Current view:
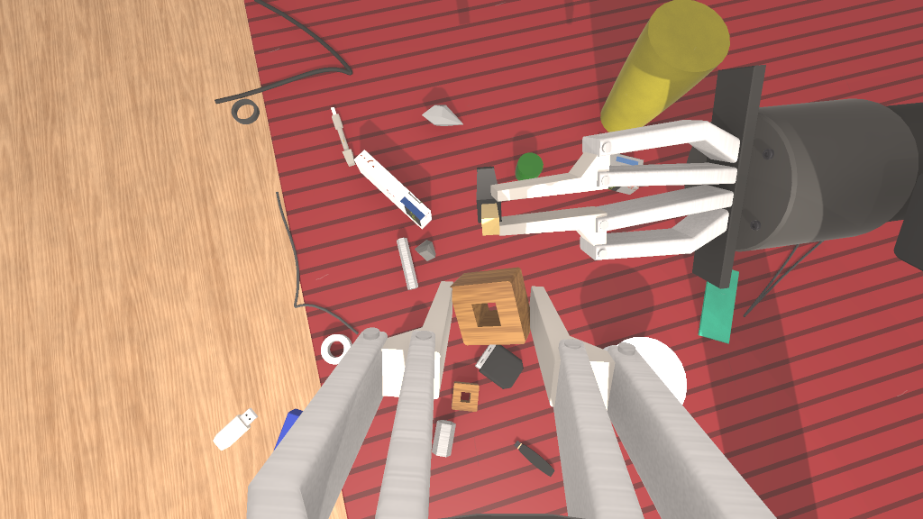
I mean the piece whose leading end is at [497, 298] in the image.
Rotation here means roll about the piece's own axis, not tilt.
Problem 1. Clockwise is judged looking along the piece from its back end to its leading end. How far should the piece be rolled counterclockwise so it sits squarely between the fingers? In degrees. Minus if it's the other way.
-17.9
